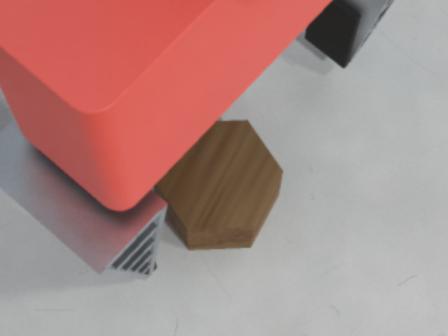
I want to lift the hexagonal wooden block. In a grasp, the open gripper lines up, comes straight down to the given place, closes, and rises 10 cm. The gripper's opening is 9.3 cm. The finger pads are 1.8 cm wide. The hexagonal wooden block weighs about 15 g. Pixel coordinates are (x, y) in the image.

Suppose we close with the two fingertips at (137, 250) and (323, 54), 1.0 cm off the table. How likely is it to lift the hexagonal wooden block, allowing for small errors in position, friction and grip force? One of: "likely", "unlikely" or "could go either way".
likely
